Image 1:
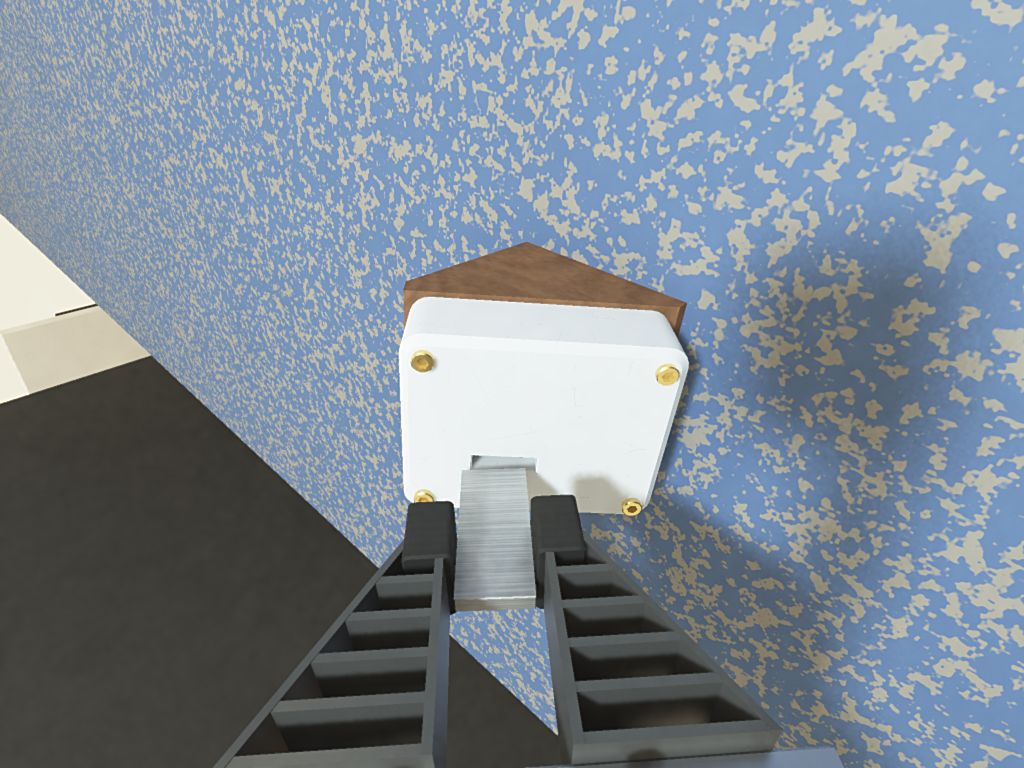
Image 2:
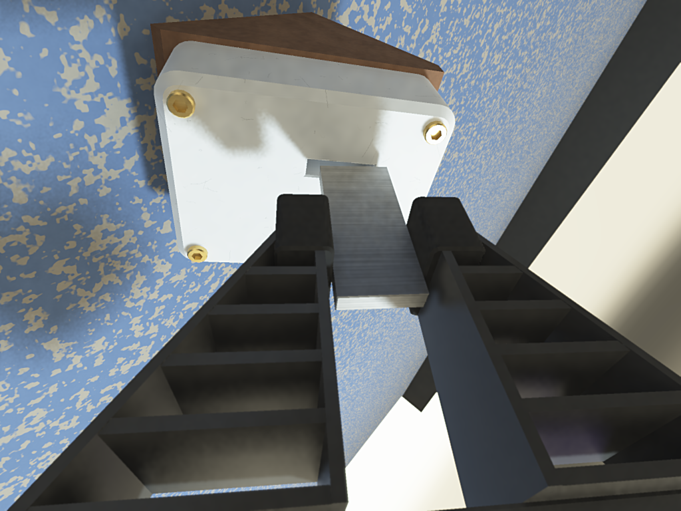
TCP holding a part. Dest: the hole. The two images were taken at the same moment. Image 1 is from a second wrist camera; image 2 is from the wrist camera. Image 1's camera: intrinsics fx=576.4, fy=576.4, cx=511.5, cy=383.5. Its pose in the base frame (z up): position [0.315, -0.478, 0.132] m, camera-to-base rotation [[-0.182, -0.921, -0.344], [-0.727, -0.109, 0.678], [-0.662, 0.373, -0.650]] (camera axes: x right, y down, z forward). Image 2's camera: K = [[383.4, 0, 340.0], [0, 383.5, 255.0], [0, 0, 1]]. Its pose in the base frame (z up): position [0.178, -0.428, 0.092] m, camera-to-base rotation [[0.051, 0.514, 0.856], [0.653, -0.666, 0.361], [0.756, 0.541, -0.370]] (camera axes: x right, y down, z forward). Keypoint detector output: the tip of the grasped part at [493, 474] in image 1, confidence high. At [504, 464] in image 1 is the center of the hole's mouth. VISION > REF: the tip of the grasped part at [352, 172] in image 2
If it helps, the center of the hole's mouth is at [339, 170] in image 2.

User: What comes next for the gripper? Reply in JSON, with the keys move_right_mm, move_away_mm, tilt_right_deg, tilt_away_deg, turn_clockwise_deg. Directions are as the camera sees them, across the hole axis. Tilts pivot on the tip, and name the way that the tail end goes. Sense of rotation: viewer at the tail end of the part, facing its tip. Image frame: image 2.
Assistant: {"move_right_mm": -2.9, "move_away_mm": 0.2, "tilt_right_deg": 1, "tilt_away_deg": -2, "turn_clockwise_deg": 5}
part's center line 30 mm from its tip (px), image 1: [494, 571]
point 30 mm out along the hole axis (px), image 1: [505, 561]
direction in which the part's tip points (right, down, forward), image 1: [-0.03, -0.53, 0.85]
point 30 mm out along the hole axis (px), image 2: [360, 258]
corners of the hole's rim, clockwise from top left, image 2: [307, 159], [374, 165], [370, 180], [305, 175]
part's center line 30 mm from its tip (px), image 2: [374, 267]
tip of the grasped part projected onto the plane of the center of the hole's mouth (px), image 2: [351, 166]
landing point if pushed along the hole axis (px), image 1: [493, 467]
